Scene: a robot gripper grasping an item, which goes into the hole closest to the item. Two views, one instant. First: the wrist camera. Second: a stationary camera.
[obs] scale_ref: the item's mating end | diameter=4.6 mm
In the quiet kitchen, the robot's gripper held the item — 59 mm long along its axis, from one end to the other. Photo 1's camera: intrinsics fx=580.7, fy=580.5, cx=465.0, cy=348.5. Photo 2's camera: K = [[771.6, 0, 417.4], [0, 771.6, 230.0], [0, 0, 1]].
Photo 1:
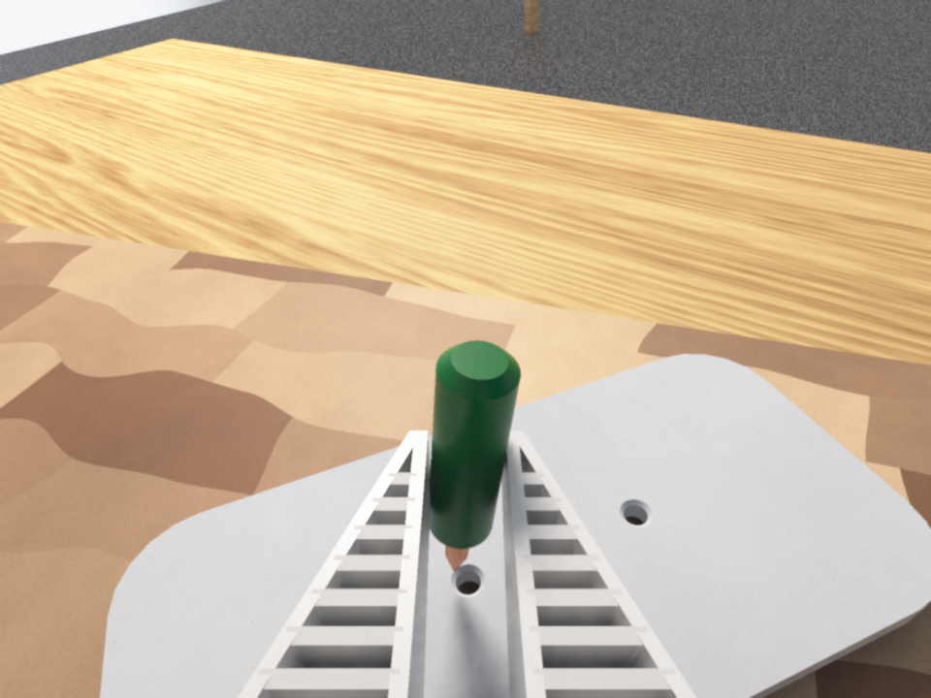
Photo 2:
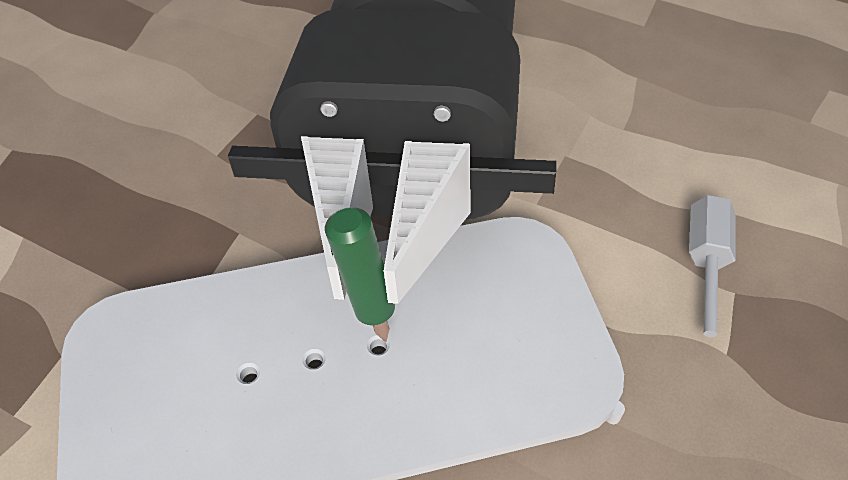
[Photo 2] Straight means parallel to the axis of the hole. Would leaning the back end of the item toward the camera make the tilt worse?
No
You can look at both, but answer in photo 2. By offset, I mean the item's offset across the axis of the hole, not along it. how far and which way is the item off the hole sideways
2.4 mm right
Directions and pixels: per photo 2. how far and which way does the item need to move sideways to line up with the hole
2.4 mm left
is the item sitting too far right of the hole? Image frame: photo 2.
yes
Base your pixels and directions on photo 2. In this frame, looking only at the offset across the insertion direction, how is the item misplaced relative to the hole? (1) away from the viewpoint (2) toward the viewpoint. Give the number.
2
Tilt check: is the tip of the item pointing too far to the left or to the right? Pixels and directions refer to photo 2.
right
